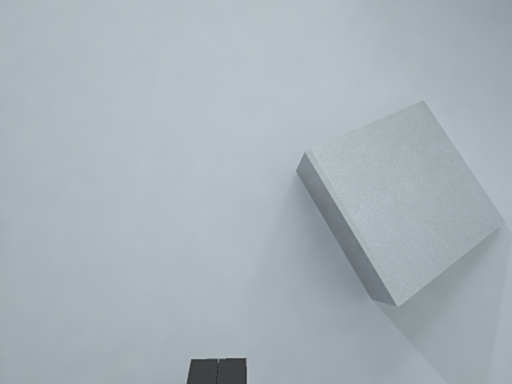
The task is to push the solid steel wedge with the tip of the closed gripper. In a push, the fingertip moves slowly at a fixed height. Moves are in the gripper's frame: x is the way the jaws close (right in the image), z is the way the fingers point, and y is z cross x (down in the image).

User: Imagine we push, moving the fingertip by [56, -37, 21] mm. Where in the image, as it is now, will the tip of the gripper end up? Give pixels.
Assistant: [392, 221]

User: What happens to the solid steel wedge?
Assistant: It slides, and turns counterclockwise by about 15° (seen from above).

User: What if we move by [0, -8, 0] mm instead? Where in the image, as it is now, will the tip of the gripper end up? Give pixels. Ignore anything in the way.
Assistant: [218, 344]
